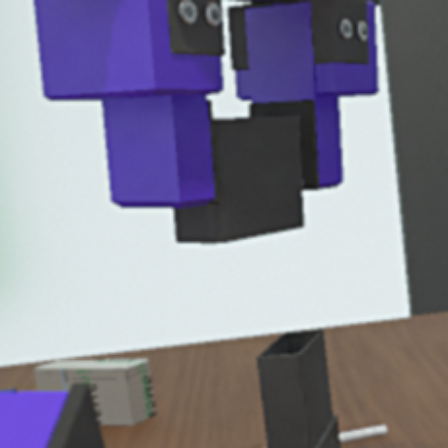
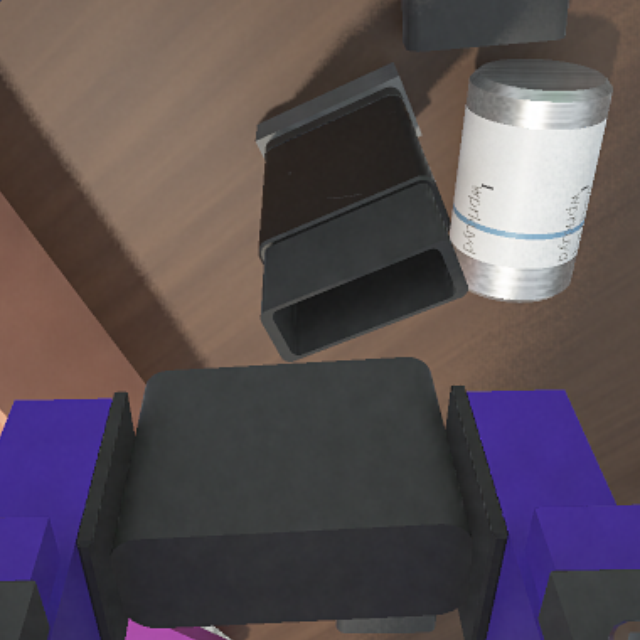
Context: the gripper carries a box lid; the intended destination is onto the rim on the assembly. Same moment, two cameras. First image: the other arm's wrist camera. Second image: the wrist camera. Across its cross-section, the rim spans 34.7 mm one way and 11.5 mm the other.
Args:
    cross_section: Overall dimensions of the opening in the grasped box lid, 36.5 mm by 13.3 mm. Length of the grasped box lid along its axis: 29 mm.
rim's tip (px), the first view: [291, 342]
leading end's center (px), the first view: [243, 234]
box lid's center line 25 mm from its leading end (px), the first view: [236, 133]
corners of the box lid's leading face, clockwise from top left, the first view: [169, 243], [262, 226], [310, 226], [221, 244]
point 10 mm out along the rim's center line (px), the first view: [287, 305]
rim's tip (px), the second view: [363, 304]
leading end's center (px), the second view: [289, 406]
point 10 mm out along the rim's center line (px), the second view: [367, 335]
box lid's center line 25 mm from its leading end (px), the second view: [292, 551]
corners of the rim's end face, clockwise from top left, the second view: [256, 314], [449, 237], [471, 293], [285, 364]
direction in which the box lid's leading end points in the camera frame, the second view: [-0.01, -0.58, 0.81]
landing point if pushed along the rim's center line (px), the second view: [289, 296]
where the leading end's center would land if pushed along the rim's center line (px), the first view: [257, 353]
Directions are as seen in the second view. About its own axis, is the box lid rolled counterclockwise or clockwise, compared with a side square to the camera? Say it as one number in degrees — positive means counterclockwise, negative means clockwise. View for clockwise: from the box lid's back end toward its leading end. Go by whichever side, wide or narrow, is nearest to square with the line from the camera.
3
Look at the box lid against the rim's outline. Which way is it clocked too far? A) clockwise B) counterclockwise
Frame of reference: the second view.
A
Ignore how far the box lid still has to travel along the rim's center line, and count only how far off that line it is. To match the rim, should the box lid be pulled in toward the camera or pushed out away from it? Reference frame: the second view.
Pushed out
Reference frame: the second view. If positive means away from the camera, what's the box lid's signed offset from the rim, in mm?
-3 mm
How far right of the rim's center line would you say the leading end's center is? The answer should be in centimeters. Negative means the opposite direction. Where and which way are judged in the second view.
-1.2
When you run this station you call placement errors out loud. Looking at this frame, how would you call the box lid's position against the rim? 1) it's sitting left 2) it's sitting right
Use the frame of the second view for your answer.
1
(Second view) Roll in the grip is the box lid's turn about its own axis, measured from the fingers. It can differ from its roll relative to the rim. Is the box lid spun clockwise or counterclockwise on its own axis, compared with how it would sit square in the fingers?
counterclockwise
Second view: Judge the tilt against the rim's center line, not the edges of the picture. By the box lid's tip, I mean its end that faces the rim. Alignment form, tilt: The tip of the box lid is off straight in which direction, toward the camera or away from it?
The tip is off straight by 3° toward the camera.
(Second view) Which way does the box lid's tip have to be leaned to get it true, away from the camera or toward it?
Away
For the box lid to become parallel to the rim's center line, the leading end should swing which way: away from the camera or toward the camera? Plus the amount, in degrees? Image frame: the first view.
toward, 1°
